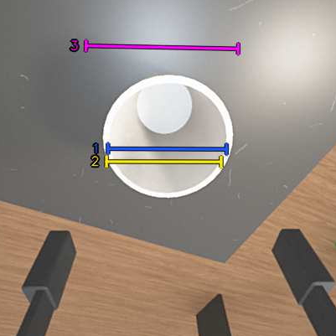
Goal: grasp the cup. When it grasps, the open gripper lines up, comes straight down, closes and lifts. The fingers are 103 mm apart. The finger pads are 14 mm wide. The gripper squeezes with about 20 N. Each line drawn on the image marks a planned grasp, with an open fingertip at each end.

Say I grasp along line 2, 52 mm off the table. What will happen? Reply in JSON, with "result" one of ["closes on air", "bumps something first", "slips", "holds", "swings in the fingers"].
{"result": "slips"}
